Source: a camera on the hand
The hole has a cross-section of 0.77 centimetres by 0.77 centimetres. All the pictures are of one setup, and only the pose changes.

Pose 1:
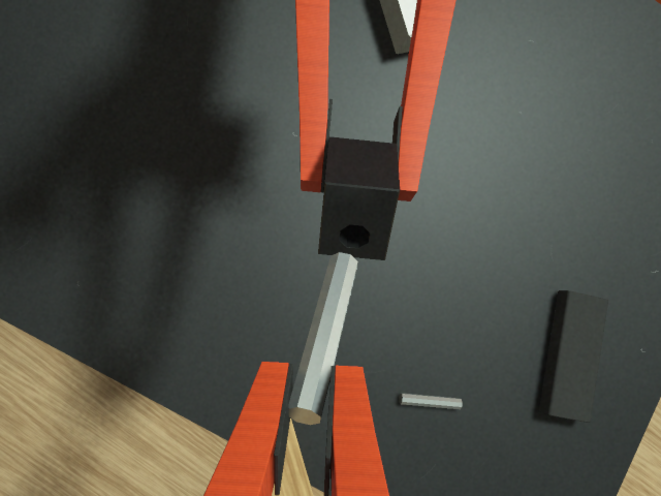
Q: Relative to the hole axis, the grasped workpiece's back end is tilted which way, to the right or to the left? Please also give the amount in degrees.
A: 9 degrees left

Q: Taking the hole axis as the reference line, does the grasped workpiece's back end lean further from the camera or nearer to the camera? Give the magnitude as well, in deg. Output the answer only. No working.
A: 6 degrees further

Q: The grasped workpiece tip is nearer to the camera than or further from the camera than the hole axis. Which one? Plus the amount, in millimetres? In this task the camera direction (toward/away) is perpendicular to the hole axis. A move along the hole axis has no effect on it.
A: 2 mm nearer
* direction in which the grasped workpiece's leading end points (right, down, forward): [0.21, -0.73, 0.65]
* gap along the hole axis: 12 mm

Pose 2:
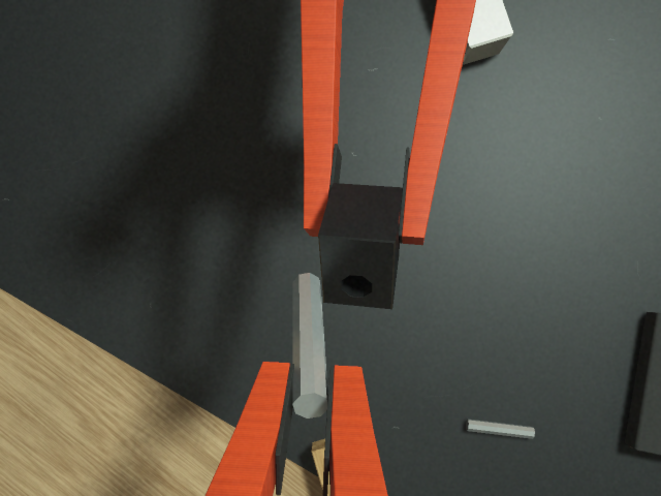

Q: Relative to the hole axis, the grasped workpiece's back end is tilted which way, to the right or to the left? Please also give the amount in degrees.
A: 11 degrees right

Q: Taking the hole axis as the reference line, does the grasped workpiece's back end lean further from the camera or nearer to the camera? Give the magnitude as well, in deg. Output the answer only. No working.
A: 13 degrees nearer

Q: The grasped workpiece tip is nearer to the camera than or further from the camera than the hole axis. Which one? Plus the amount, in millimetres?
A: 2 mm further
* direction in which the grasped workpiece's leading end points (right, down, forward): [-0.06, -0.53, 0.85]
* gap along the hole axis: 1 mm

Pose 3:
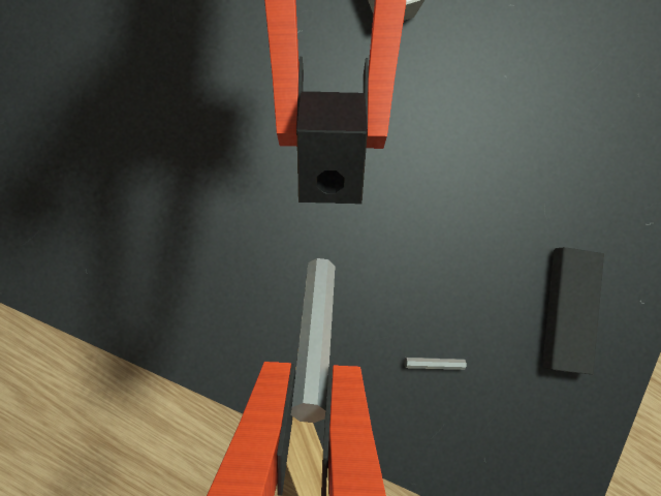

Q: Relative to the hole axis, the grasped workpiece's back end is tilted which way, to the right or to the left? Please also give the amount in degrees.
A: 2 degrees left

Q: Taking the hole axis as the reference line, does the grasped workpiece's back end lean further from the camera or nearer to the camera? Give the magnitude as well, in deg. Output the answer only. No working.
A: 1 degree nearer

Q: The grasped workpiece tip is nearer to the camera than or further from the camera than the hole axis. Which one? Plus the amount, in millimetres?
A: 6 mm further
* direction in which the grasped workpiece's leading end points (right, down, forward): [0.05, -0.67, 0.74]
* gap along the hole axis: 28 mm

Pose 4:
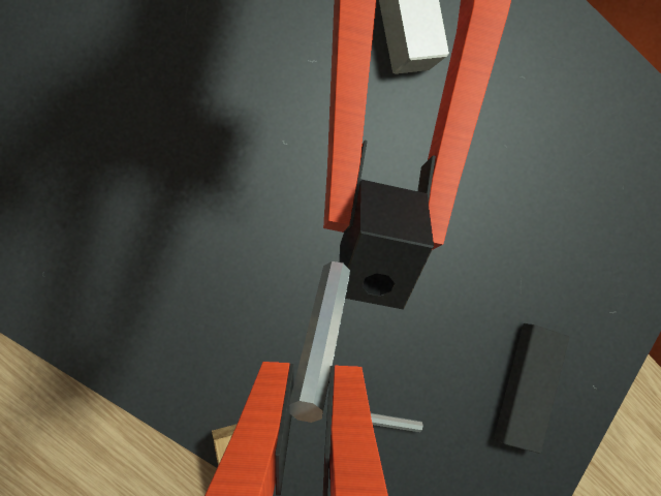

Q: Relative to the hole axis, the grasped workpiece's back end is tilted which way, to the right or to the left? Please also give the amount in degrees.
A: 6 degrees left

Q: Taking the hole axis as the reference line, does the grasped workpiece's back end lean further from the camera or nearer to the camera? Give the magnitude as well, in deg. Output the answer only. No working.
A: 2 degrees nearer

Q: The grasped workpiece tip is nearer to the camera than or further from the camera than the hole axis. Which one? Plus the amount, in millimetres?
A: 6 mm nearer
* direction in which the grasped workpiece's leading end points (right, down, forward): [0.15, -0.64, 0.75]
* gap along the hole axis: 2 mm

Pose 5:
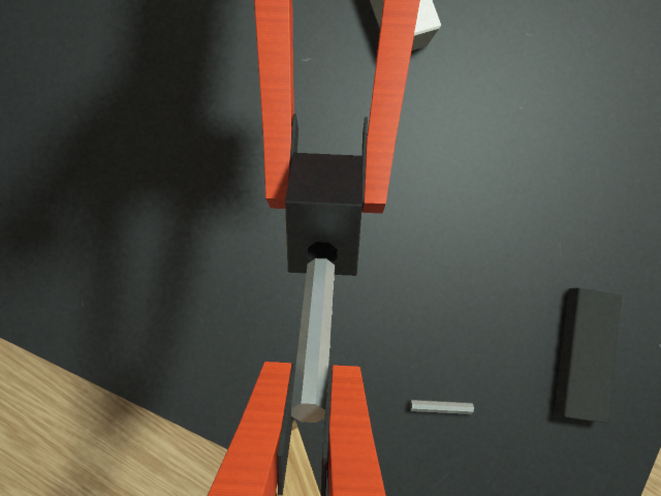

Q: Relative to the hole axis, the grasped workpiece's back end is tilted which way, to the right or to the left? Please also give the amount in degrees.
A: 0 degrees

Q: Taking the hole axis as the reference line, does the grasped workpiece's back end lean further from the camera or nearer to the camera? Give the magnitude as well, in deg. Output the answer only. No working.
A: 0 degrees

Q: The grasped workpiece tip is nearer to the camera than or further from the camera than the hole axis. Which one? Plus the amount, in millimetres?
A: 0 mm
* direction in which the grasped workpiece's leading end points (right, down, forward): [0.05, -0.67, 0.74]
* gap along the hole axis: 5 mm

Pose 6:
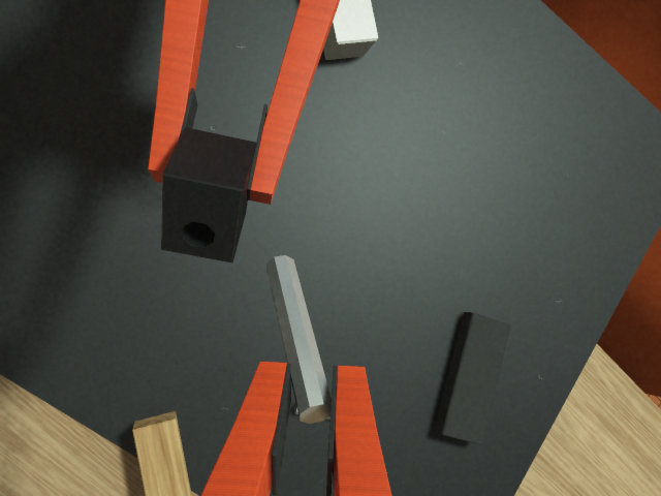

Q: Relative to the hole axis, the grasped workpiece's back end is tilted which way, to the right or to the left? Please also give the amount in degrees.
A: 17 degrees right
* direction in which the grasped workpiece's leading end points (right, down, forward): [-0.24, -0.70, 0.67]
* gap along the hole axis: 5 mm

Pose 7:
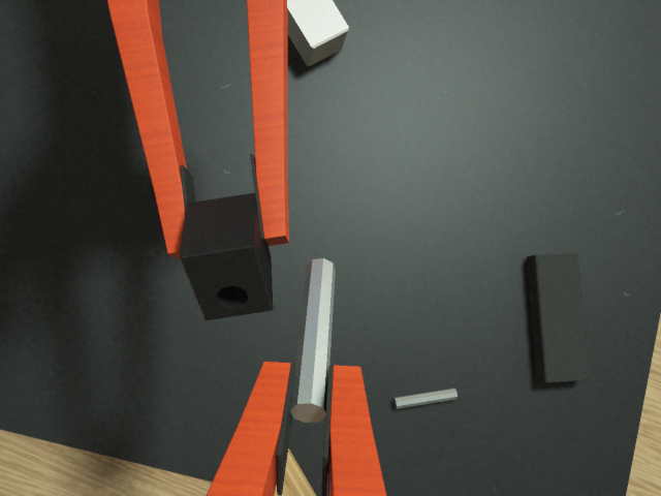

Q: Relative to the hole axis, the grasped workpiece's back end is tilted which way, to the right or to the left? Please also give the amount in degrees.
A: 9 degrees left

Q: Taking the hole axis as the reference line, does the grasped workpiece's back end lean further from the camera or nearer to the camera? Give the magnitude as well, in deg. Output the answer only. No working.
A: 1 degree further

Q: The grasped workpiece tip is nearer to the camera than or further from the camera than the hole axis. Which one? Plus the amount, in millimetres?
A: 10 mm nearer
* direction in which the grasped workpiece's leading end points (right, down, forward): [0.05, -0.67, 0.74]
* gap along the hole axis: 1 mm
